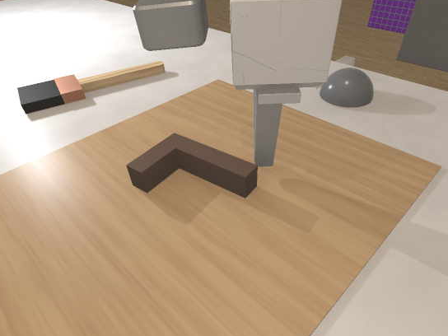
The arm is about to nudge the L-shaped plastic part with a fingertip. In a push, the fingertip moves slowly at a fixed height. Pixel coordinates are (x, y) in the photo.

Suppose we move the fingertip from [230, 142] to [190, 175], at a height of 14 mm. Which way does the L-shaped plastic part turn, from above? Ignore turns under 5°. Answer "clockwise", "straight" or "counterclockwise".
clockwise
